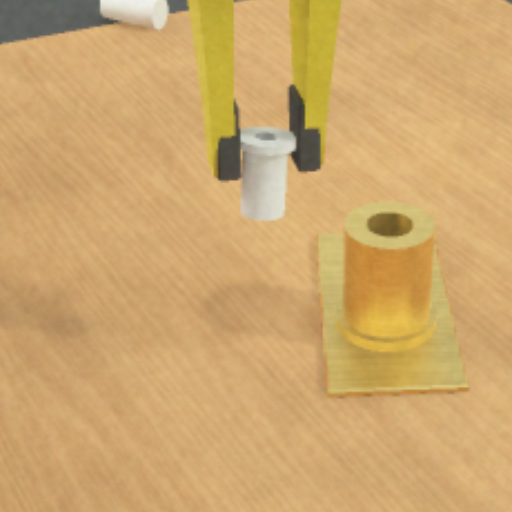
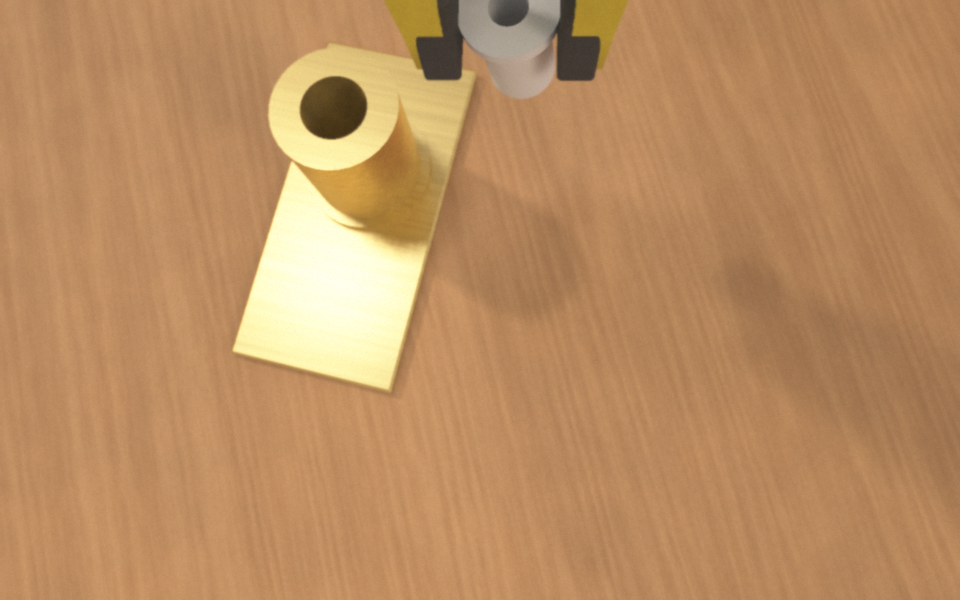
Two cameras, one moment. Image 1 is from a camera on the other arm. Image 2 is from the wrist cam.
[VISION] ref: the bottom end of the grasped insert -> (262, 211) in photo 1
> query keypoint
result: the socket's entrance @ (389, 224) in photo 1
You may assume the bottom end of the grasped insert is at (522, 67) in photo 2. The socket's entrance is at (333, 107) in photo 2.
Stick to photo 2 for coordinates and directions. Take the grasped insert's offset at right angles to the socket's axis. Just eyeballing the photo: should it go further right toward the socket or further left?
It should go further left.

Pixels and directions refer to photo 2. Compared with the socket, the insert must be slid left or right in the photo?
Left

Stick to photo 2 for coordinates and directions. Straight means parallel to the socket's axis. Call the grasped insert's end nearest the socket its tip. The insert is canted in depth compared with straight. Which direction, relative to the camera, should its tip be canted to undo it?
Toward the camera

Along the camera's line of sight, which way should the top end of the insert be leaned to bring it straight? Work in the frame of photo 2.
Away from the camera

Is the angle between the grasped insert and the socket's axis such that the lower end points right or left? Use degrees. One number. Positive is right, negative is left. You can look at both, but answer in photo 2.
+7
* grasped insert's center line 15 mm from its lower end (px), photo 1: (265, 154)
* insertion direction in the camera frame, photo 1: [-0.06, 0.85, 0.52]
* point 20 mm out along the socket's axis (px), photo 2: (297, 46)
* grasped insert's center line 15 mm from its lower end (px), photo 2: (512, 22)
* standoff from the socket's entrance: 9.9 mm
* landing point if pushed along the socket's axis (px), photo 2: (522, 96)
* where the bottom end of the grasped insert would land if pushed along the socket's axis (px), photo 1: (263, 246)
